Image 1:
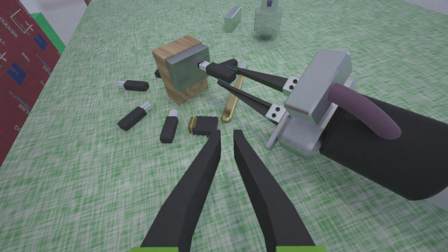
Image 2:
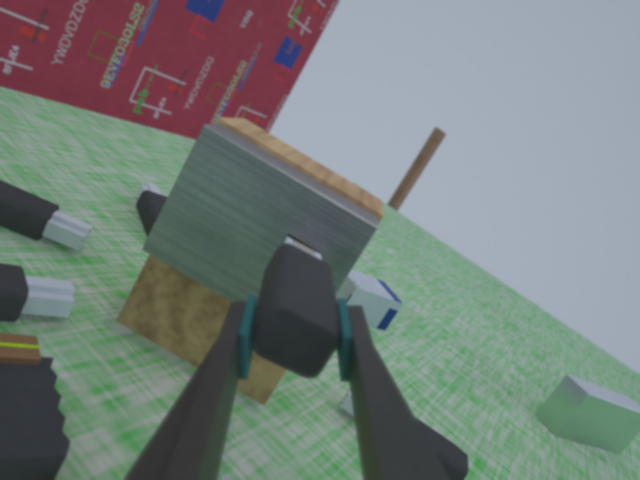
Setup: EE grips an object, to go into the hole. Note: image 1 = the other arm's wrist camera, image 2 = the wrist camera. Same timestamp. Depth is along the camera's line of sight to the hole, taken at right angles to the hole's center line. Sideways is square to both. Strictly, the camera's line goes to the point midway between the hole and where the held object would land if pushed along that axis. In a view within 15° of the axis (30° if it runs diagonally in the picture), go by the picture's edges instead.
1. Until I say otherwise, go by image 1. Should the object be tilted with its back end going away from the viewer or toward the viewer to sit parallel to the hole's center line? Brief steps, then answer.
Tip at (202, 64)
50 mm back along its center line: (229, 76)
If it were straight, that would be at (225, 79)
The difference has a component of 2.3 px away from the viewer
At about 0.48 px/mm, that's 2.3 / 0.48 = 4.8 mm
Its back end leans asin(4.8 / 50) = 6° that way, so its tip points toward the viewer
So: toward
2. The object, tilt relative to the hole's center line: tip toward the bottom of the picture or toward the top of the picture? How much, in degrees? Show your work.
Tip at (202, 64)
50 mm back along its center line: (229, 76)
If it were straight, that would be at (225, 79)
The difference has a component of 4.3 px toward the top of the picture
At about 0.79 px/mm, that's 4.3 / 0.79 = 5.4 mm
Its back end leans asin(5.4 / 50) = 6° that way, so its tip points toward the bottom of the picture
So: 6° down
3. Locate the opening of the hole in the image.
(201, 64)
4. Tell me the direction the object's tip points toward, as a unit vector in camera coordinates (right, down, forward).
[-0.77, -0.46, 0.44]
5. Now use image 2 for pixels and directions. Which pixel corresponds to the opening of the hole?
(299, 252)
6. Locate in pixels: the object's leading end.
(298, 254)
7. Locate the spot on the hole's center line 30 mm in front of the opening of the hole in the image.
(283, 283)
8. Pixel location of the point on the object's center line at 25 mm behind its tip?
(297, 286)
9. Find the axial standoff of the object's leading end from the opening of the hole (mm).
1.7
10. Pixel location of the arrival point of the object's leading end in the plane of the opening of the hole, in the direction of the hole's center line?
(299, 253)
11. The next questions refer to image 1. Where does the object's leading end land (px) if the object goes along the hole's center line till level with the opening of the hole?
(201, 64)
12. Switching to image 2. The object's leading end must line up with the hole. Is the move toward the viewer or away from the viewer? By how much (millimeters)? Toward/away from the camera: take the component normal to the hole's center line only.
0.0 mm
